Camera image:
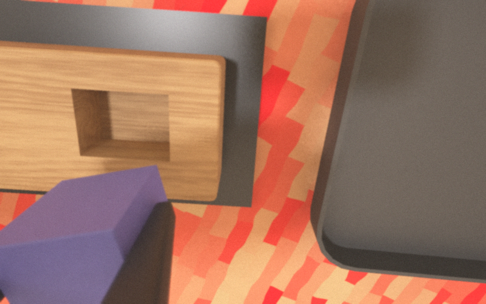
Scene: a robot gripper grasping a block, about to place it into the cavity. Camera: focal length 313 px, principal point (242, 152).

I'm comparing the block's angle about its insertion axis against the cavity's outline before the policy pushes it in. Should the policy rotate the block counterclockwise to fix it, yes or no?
No.
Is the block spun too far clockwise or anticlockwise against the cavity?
anticlockwise
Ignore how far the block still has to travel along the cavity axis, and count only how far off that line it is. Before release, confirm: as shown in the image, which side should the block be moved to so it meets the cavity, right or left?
Left
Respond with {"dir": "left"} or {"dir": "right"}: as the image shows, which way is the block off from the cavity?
{"dir": "right"}
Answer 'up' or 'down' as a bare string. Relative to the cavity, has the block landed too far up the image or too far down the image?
down
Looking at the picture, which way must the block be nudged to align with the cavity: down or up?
Up
